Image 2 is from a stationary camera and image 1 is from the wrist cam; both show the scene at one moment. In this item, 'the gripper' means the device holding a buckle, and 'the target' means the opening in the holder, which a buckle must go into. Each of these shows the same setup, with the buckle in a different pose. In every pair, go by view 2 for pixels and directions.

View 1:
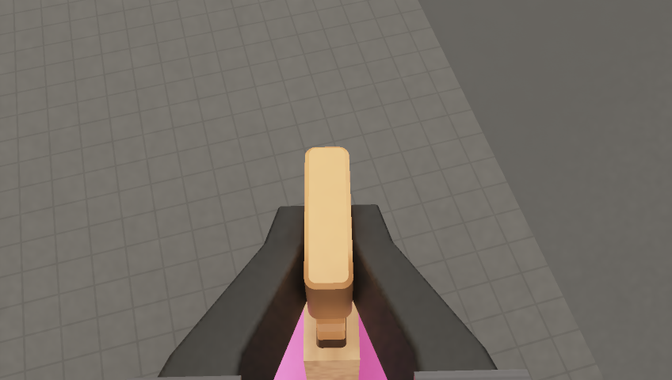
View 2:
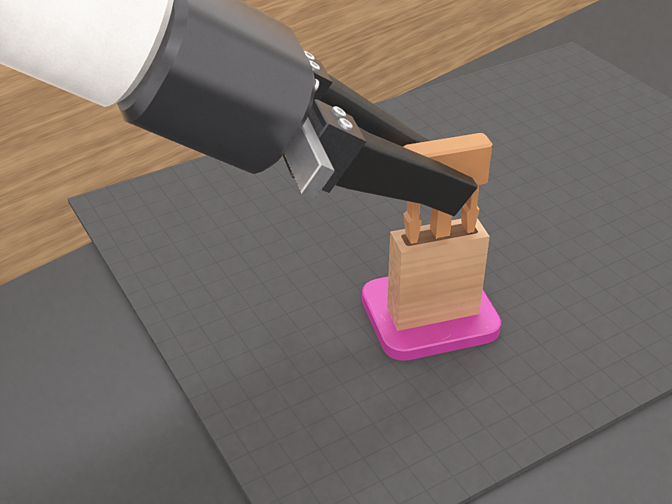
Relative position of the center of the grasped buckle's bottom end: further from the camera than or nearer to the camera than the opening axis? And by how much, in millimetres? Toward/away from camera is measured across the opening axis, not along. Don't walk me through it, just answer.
0.0 mm

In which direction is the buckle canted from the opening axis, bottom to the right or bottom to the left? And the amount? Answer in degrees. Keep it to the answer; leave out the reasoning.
0°
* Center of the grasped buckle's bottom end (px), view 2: [439, 232]
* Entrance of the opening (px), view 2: [439, 233]
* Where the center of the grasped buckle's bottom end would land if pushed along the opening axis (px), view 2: [439, 233]
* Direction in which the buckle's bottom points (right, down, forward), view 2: [0.00, 0.77, 0.64]

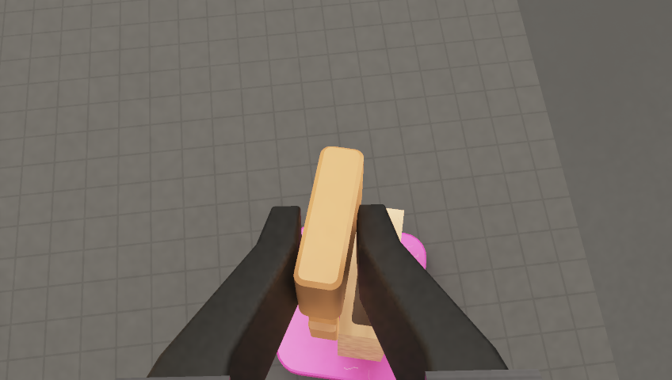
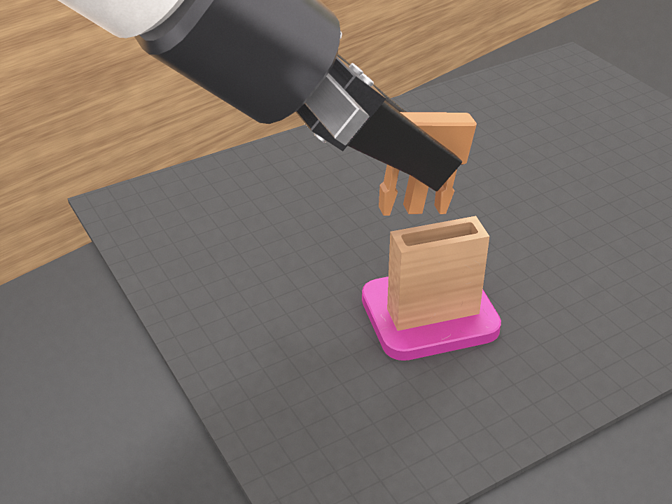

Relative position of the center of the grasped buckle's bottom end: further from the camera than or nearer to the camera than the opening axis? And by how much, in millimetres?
6.0 mm further

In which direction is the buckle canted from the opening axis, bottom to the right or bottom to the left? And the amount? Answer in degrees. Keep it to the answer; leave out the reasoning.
8° left
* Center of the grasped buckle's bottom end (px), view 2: [412, 209]
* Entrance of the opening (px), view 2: [439, 233]
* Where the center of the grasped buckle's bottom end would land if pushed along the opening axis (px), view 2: [411, 223]
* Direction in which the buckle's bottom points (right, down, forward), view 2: [-0.14, 0.81, 0.58]

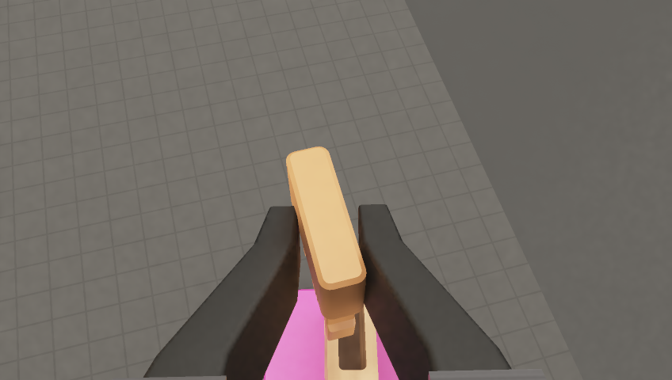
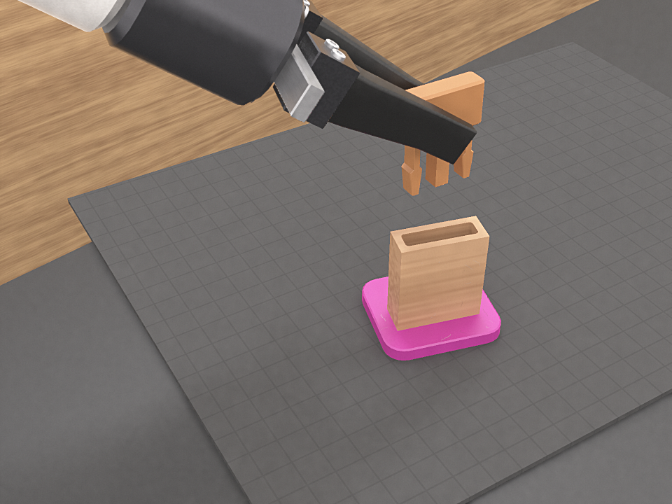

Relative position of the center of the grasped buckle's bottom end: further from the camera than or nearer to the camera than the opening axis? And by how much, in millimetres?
7.0 mm further

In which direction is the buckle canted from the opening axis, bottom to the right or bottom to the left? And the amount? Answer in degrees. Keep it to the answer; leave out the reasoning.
1° right
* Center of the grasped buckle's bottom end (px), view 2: [436, 181]
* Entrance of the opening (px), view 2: [439, 233]
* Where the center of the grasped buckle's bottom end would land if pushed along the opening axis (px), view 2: [433, 223]
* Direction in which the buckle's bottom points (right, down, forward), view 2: [0.02, 0.79, 0.61]
